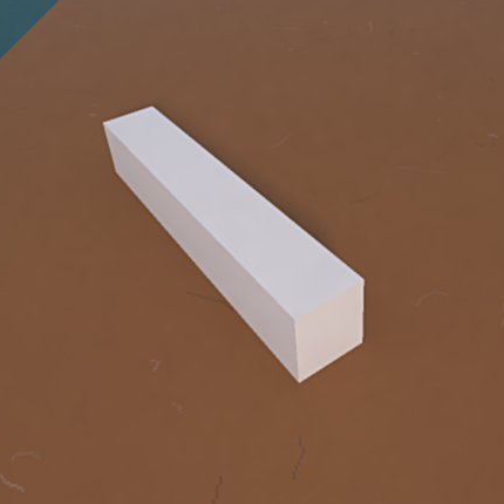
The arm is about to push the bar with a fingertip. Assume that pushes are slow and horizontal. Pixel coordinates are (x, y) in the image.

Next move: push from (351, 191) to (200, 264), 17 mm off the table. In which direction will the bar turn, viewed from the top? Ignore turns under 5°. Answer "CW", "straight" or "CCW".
CW
